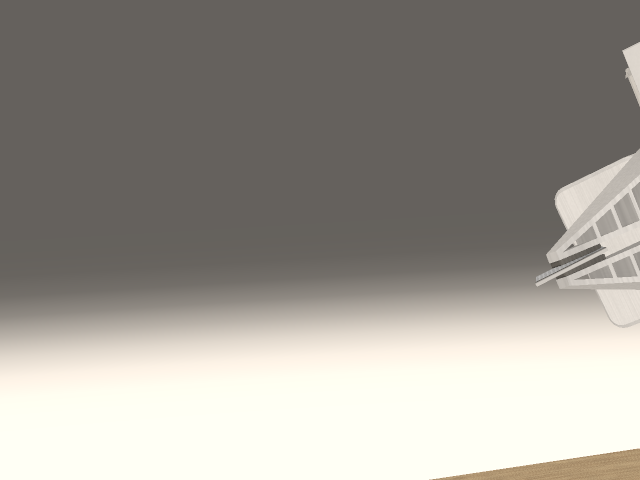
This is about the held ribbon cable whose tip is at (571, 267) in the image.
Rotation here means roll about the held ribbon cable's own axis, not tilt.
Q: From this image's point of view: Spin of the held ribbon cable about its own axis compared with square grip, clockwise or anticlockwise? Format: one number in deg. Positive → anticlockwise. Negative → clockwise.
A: +6

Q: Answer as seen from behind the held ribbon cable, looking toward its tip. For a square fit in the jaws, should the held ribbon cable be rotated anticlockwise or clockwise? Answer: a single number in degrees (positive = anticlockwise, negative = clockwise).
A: +6

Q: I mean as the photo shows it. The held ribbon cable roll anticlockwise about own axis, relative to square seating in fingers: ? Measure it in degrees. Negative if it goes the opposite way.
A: +6
